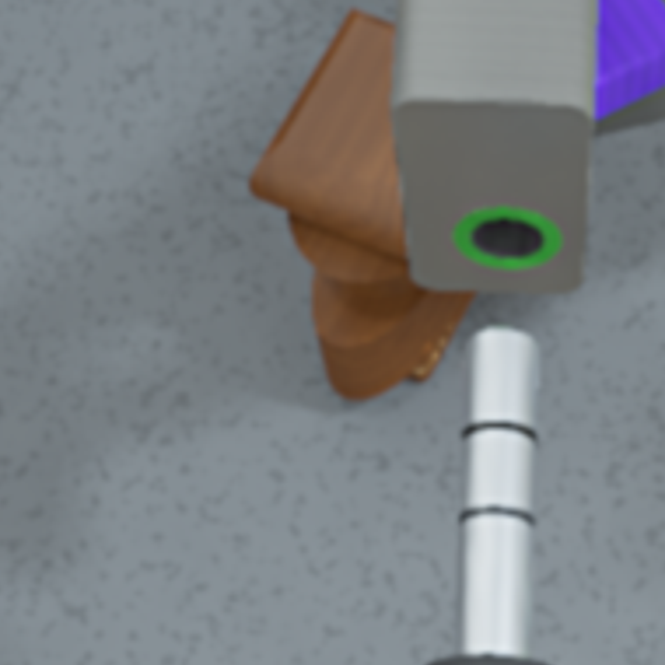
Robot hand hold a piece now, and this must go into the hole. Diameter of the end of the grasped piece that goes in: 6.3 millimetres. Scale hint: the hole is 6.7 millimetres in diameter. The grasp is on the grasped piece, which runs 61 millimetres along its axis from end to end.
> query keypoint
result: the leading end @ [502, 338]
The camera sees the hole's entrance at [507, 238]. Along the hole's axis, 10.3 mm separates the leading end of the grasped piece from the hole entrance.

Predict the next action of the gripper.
Move the piece 1.2 mm away from the camera. Then guide it straight in.
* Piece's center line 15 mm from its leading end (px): [497, 502]
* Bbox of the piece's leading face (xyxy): [476, 325, 528, 350]
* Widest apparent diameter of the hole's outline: 75 px
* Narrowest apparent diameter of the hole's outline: 42 px
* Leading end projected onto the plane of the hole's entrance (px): [507, 230]
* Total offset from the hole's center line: 1.2 mm
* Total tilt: 1 degree
